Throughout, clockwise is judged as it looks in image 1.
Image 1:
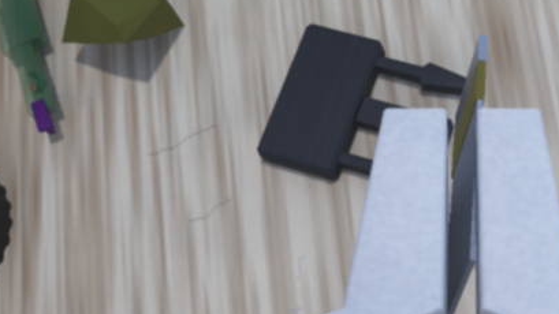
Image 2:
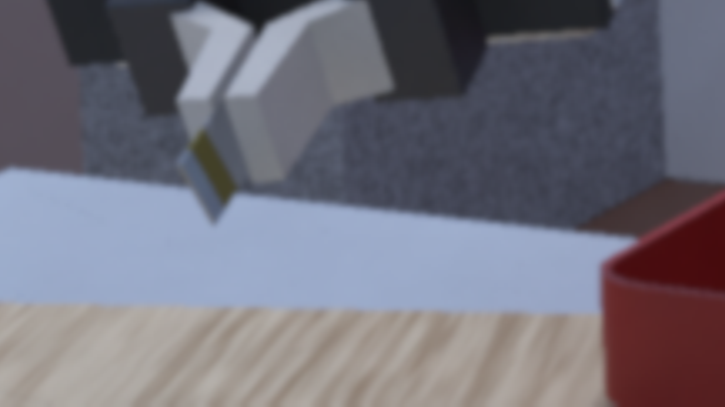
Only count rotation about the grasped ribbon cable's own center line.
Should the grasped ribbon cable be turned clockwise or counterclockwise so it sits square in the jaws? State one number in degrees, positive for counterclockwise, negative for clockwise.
12
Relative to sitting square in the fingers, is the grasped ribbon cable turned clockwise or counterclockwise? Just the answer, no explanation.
clockwise
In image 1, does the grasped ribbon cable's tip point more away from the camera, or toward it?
away
